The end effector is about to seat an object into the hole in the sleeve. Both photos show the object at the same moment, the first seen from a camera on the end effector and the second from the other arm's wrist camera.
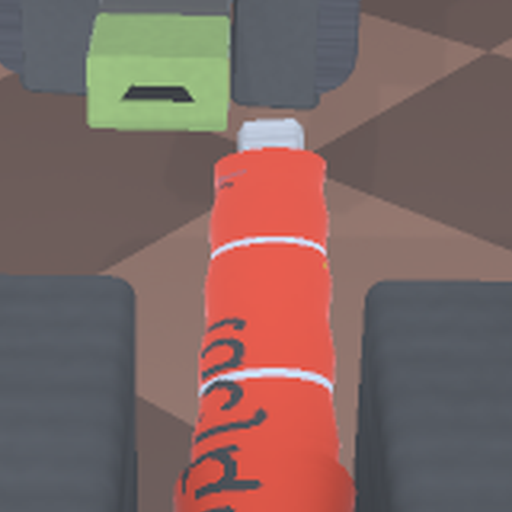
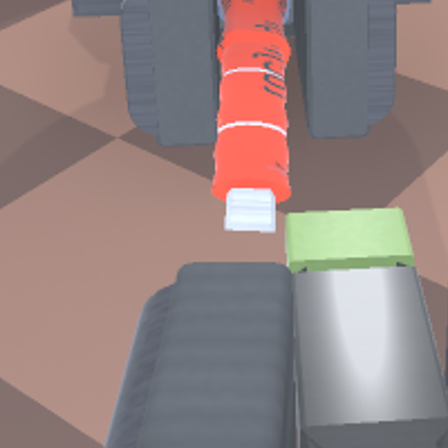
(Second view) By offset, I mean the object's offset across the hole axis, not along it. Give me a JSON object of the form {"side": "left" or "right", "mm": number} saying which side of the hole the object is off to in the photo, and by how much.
{"side": "left", "mm": 7.4}
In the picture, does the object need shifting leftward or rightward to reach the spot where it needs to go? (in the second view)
It needs shifting rightward.
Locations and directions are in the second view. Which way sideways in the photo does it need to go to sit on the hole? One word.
right
